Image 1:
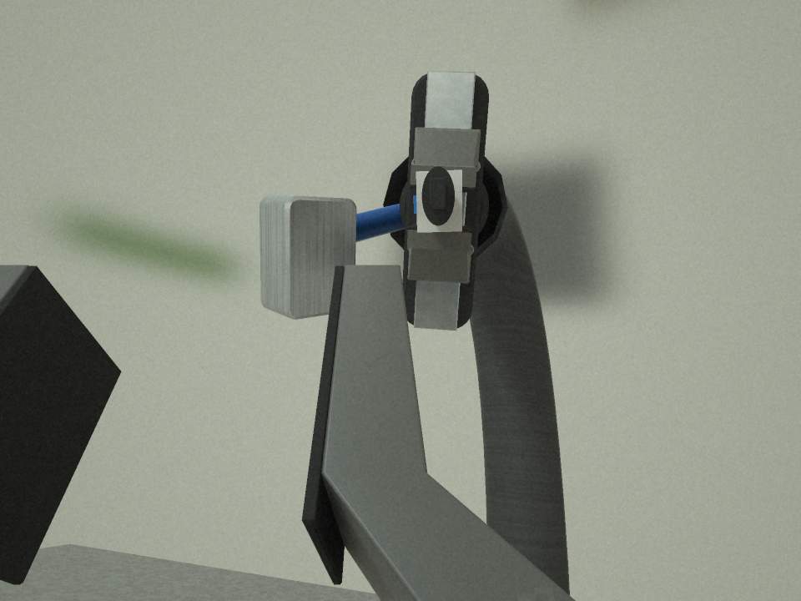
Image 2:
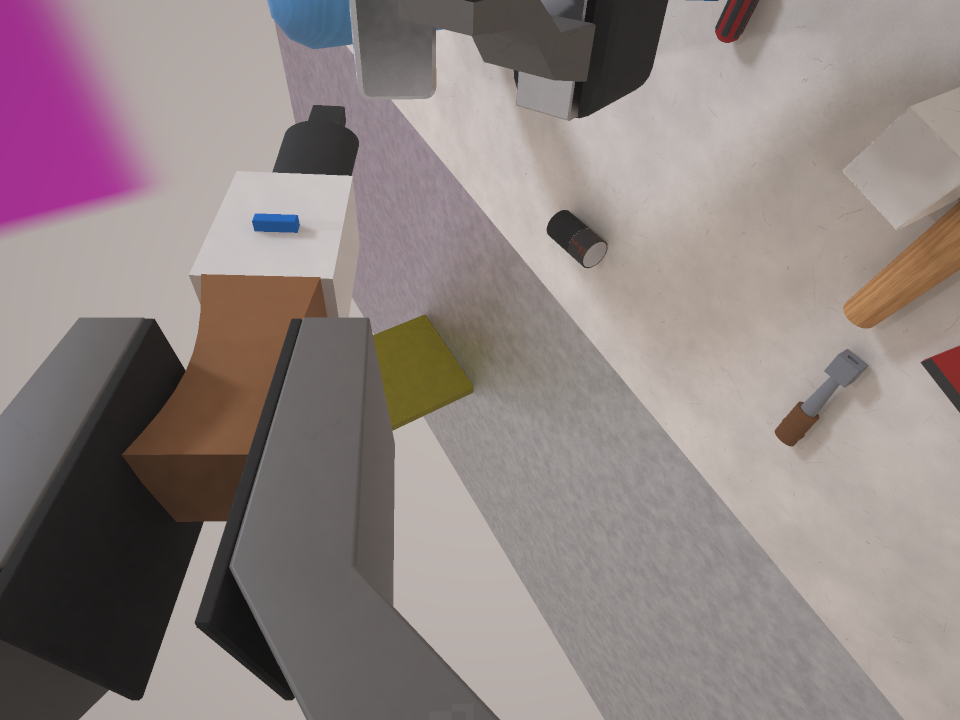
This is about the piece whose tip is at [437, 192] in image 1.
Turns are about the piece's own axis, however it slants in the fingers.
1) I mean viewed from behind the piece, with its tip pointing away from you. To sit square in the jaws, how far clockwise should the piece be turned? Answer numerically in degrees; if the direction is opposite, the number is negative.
-4.3
